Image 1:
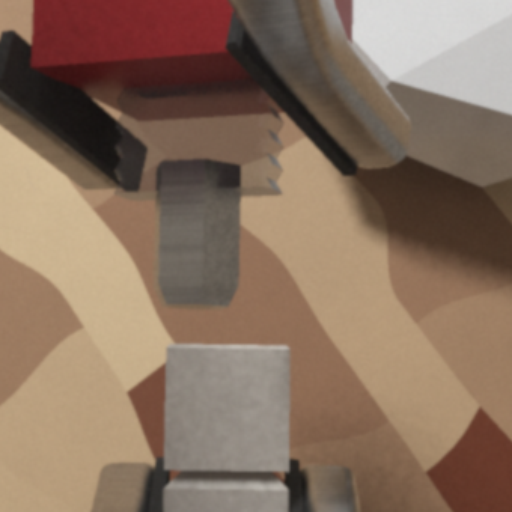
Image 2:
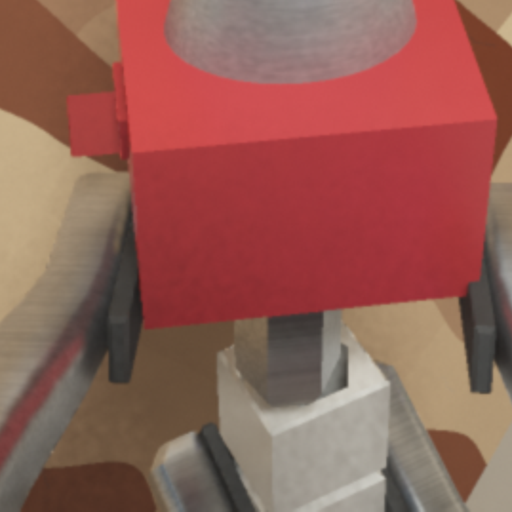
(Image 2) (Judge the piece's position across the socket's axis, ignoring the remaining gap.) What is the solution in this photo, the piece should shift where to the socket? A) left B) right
B

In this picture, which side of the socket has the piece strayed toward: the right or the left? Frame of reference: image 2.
It has strayed toward the left.

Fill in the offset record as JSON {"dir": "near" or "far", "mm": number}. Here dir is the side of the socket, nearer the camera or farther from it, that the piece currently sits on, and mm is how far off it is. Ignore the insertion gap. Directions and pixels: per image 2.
{"dir": "near", "mm": 5.0}

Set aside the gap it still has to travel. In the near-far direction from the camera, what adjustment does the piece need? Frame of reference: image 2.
Move it farther from the camera.

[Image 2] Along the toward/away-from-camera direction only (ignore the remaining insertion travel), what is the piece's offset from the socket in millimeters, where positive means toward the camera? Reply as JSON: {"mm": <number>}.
{"mm": 5.0}

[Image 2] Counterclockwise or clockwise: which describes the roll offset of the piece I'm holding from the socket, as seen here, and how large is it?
Clockwise, 20°.

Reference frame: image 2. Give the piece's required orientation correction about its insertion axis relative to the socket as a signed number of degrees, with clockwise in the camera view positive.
-20°
